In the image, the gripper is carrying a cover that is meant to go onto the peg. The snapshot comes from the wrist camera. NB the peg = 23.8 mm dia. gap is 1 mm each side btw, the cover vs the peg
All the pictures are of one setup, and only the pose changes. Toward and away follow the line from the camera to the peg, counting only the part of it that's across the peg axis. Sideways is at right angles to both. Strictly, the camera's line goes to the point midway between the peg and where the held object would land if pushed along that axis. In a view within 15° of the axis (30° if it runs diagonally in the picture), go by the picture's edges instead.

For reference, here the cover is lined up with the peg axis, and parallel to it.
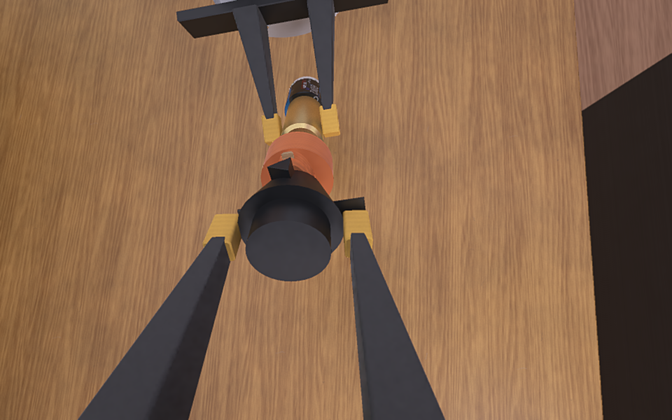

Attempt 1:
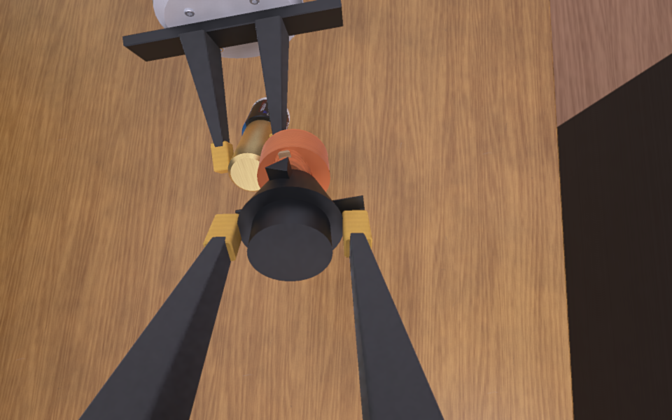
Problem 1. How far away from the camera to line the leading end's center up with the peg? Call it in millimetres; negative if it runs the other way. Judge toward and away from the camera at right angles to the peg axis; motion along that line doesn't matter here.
+19.3
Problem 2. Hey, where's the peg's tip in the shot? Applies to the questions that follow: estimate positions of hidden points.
(250, 175)

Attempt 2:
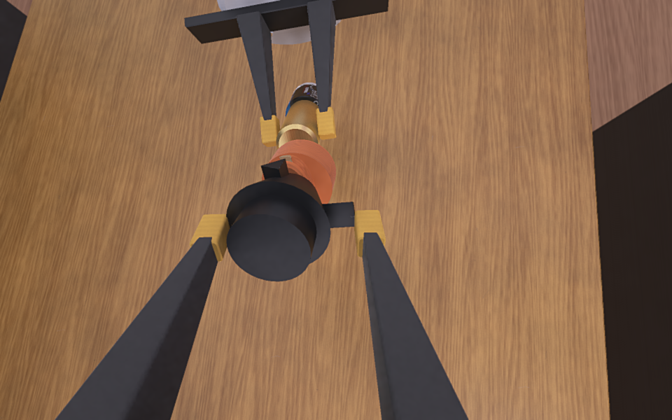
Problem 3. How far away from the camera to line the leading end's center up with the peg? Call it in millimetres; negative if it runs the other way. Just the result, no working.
-1.5
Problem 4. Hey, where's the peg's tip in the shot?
(296, 146)

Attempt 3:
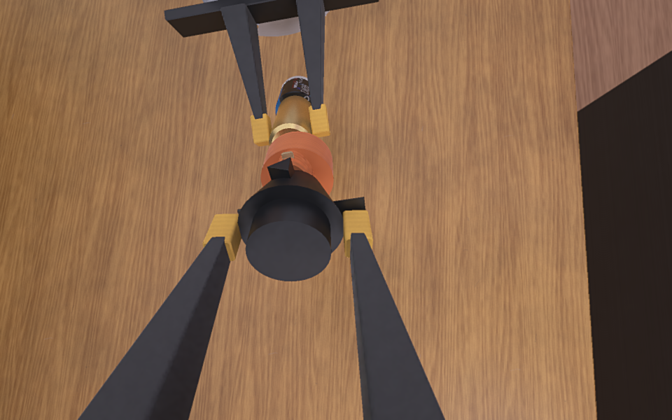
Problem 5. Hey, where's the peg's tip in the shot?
(290, 145)

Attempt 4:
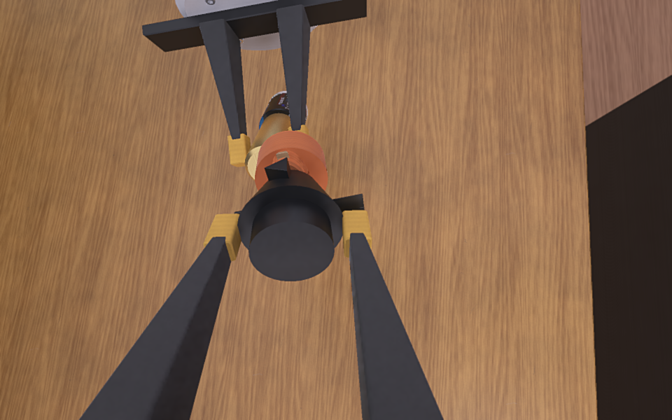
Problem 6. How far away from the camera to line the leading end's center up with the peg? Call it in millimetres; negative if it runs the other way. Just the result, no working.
+9.7
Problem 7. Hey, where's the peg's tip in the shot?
(267, 168)

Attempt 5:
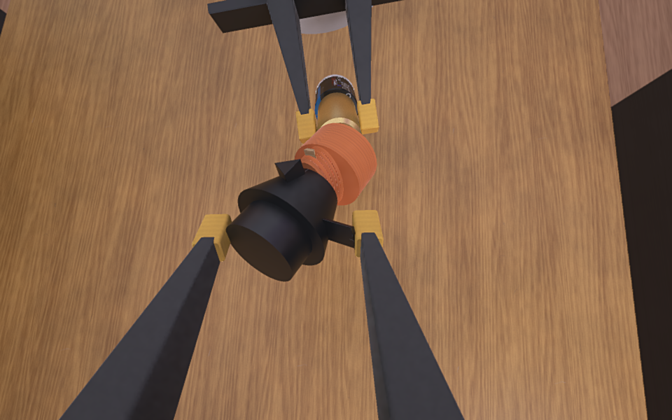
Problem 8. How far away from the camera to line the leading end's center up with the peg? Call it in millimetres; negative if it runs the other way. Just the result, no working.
+1.1
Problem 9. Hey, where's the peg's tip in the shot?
(339, 141)

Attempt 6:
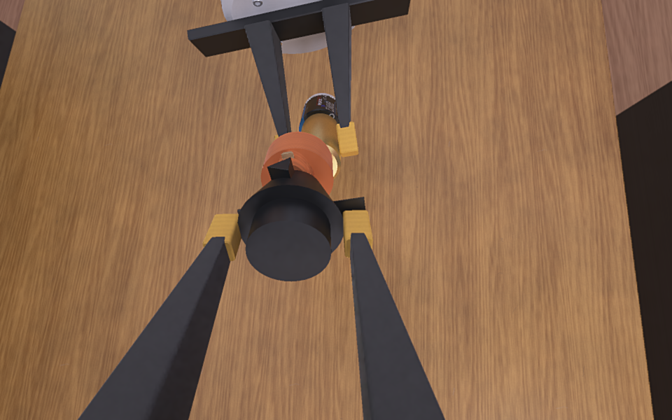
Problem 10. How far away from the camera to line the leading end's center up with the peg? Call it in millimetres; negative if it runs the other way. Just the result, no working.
+1.1
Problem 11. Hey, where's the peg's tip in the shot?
(317, 166)

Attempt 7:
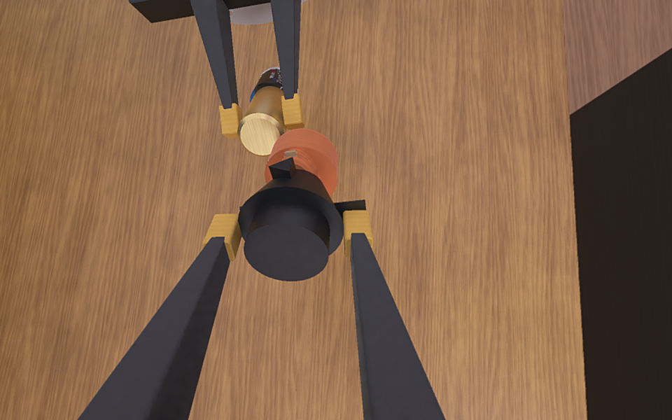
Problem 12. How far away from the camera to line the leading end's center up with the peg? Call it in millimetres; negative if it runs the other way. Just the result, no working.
-0.2
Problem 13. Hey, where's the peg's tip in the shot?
(260, 137)
